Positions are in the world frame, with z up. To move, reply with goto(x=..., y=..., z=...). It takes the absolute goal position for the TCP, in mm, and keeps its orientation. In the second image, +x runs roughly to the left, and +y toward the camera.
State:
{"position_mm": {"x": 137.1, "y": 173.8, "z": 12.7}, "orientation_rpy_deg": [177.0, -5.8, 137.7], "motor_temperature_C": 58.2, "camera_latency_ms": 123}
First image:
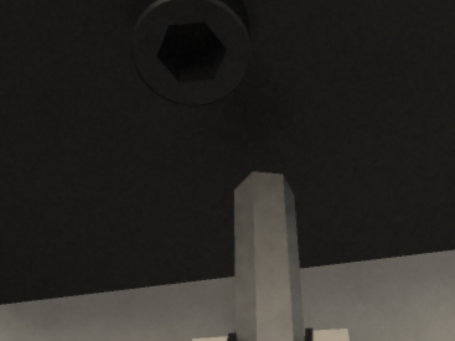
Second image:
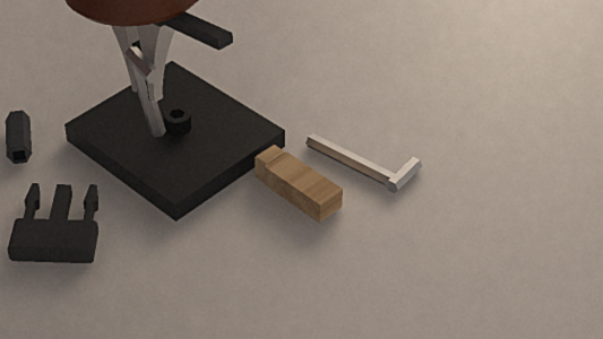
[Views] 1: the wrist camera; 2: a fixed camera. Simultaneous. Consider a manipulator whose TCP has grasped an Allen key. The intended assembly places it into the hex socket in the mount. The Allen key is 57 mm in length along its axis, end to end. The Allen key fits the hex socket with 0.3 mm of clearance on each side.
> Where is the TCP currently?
{"x": 137.1, "y": 173.8, "z": 12.7}

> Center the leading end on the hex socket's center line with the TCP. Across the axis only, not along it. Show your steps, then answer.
Now at {"x": 137.1, "y": 173.8, "z": 12.7}
Move by {"x": -7.9, "y": -18.5, "z": 0.0}
x: 137.1 - 7.9 = 129.2
y: 173.8 - 18.5 = 155.3
z: 12.7 + 0.0 = 12.7
Final answer: goto(x=129.2, y=155.3, z=12.7)
